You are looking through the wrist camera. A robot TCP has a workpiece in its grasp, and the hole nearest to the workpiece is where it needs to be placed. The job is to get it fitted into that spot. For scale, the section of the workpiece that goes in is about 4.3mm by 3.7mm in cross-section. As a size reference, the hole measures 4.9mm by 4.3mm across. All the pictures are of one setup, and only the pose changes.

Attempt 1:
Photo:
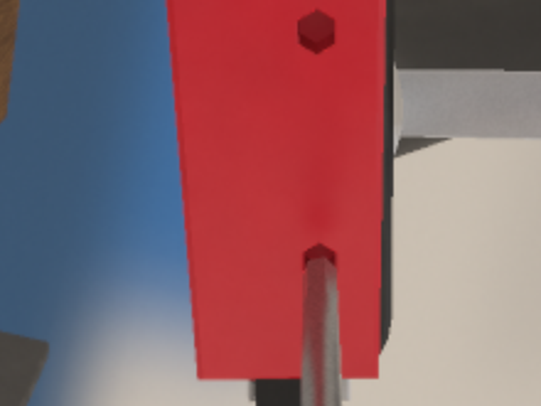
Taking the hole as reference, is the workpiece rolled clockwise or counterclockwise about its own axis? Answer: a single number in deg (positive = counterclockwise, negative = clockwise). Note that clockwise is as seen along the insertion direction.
-17
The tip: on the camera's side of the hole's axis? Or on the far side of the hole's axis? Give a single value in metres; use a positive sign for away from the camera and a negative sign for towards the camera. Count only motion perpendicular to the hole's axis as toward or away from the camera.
-0.002
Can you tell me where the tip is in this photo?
(319, 271)
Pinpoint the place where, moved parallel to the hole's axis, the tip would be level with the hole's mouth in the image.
(319, 246)

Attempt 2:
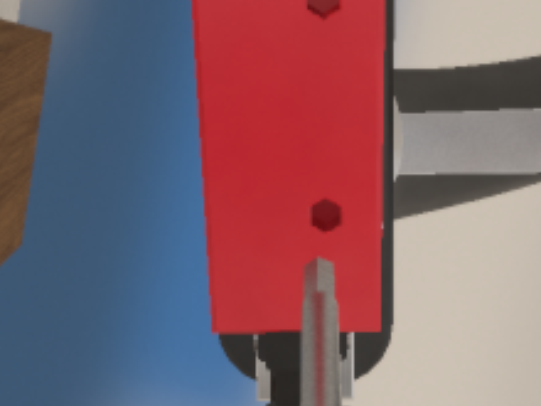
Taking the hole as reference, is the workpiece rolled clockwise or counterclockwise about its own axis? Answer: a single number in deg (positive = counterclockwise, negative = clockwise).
6
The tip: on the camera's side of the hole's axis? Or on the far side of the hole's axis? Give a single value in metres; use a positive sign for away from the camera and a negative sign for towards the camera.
-0.001
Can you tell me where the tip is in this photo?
(319, 271)
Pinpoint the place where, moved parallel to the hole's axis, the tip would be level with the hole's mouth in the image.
(319, 212)

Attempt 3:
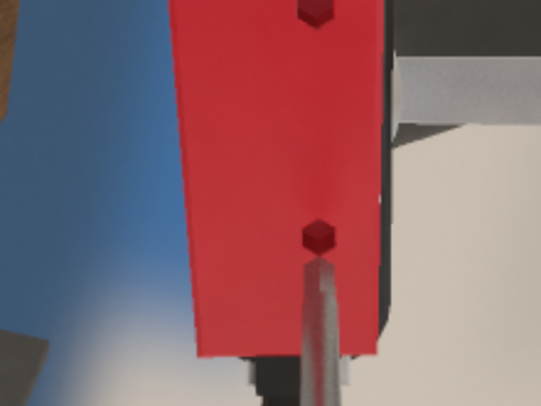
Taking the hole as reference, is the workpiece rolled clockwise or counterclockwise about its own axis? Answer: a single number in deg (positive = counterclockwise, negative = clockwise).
0
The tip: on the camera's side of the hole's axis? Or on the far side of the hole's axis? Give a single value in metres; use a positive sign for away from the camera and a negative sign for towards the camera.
0.000
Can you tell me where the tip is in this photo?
(319, 271)
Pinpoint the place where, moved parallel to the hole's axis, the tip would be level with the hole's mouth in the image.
(318, 238)

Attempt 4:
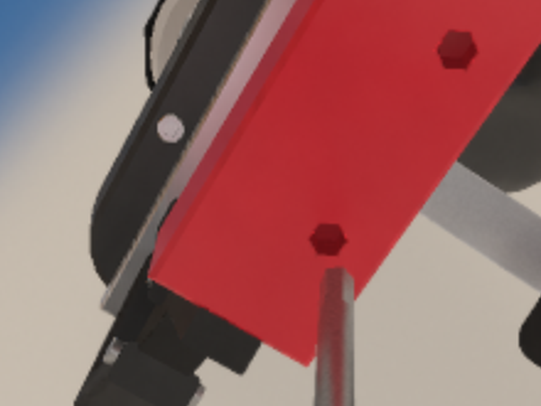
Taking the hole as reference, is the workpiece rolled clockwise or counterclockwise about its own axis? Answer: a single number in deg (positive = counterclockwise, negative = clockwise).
11
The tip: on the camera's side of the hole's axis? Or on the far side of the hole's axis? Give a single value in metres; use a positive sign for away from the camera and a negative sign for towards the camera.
0.001
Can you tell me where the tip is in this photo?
(336, 280)
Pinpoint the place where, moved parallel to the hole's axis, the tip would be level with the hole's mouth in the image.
(335, 247)

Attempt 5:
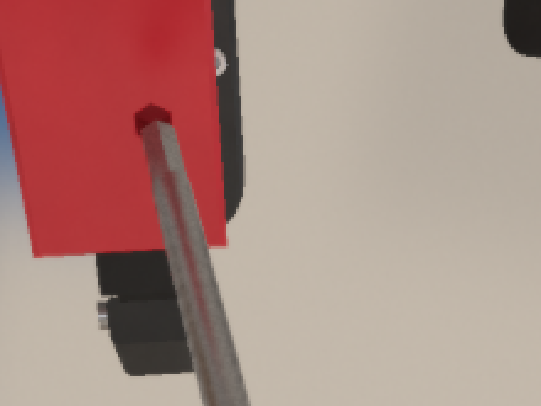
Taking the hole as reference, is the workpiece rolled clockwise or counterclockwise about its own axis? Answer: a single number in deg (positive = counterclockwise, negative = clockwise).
0
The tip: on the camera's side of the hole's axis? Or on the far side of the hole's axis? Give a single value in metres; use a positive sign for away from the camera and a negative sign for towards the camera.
-0.004
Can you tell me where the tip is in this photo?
(157, 135)
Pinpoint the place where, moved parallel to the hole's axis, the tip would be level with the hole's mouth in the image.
(155, 90)

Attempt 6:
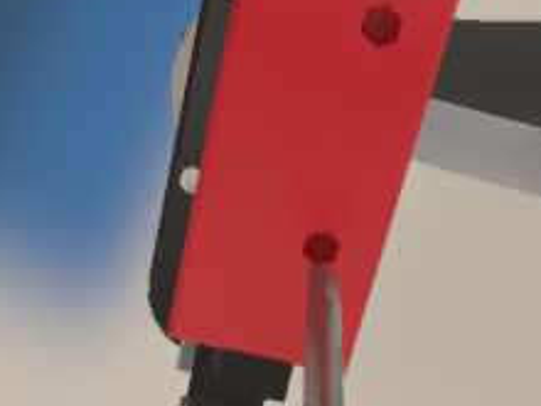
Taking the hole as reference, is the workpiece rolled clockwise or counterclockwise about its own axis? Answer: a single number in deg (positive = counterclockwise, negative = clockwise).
0
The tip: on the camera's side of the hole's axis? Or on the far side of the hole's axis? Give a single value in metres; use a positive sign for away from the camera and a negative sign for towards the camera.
0.000
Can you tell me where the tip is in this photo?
(322, 277)
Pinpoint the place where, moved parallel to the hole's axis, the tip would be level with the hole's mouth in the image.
(321, 249)

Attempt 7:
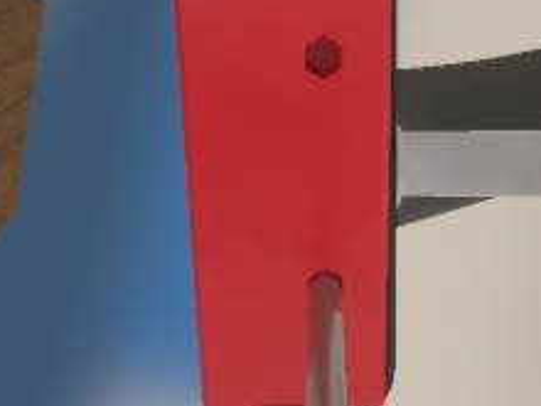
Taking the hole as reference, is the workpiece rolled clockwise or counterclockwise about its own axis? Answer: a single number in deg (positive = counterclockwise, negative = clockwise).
7
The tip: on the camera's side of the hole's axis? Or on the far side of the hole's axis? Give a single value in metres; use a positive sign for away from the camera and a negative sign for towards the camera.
-0.002
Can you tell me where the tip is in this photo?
(325, 289)
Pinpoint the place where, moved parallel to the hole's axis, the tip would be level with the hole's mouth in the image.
(324, 271)

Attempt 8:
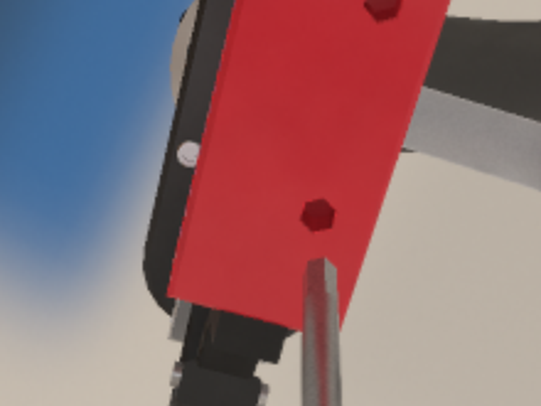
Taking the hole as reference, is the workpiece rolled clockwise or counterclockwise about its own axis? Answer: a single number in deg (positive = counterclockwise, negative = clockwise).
0
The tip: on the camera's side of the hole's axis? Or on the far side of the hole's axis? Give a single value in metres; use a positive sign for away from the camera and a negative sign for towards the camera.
0.000
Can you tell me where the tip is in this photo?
(319, 271)
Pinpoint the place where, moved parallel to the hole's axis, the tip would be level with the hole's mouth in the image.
(318, 216)
